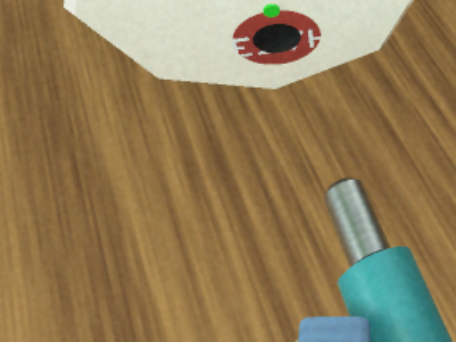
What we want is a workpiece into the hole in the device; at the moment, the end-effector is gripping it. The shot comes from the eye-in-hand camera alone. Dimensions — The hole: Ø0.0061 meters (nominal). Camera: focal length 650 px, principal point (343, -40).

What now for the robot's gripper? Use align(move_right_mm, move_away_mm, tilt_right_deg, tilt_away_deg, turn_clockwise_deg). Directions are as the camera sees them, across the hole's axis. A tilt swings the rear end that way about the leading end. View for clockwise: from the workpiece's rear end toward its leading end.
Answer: align(-6.1, -16.1, -14, -1, 0)
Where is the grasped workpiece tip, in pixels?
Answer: (340, 185)
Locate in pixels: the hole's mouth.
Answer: (276, 38)
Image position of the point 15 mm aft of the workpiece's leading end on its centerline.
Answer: (388, 300)
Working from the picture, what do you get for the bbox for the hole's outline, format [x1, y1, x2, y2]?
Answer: [252, 23, 300, 52]
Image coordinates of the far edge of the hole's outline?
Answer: (279, 52)
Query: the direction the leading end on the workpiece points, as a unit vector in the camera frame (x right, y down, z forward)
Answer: [-0.37, -0.67, 0.64]
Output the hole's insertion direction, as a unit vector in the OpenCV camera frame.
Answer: [-0.13, -0.72, 0.69]
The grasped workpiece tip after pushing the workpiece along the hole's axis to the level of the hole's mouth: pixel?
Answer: (329, 100)
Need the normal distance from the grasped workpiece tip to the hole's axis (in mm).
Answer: 17.2 mm
